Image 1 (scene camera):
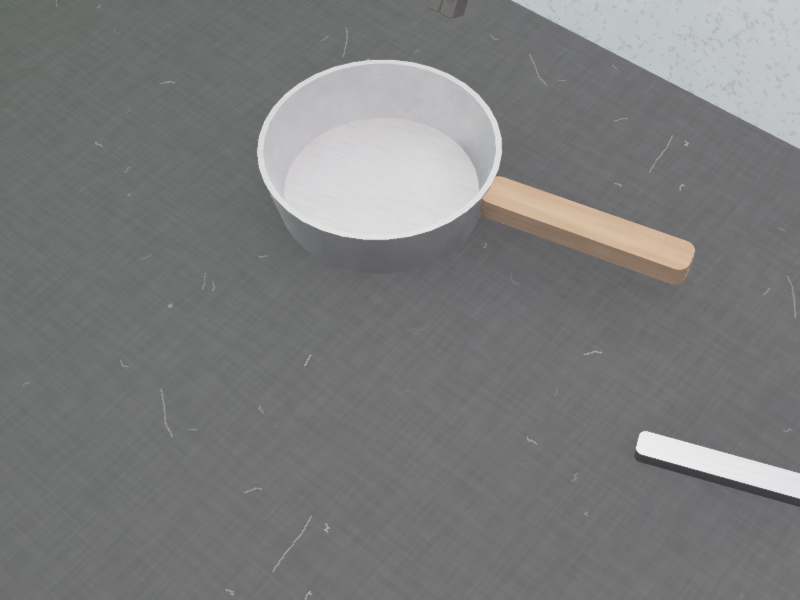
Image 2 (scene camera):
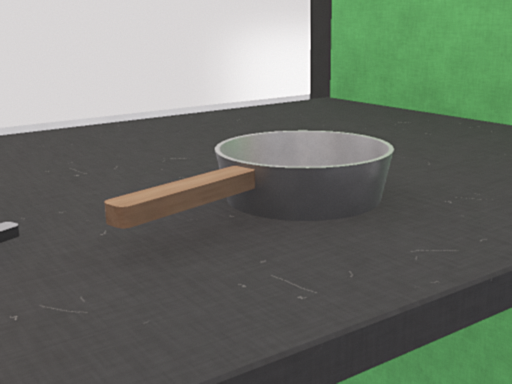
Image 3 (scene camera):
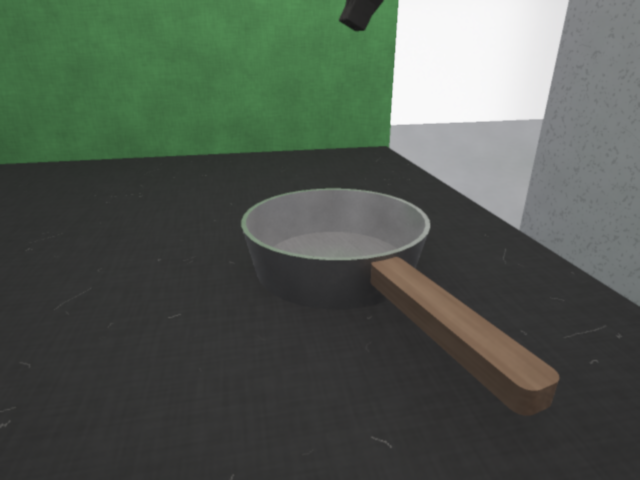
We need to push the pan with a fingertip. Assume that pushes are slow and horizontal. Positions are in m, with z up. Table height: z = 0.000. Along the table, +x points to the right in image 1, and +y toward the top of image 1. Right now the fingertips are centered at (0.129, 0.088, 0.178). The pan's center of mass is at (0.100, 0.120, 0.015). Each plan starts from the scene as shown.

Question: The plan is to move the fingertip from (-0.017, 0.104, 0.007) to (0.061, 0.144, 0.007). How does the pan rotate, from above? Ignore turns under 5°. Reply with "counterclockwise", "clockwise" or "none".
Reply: clockwise

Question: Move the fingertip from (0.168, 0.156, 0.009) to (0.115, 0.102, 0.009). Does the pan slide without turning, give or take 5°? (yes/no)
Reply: no

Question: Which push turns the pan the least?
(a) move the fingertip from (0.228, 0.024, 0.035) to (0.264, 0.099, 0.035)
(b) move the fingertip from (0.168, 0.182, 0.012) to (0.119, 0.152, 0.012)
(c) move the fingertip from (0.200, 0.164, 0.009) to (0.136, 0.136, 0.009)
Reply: (c)

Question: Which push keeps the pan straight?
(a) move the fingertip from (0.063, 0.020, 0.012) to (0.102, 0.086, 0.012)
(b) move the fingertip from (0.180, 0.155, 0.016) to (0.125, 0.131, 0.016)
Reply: (b)
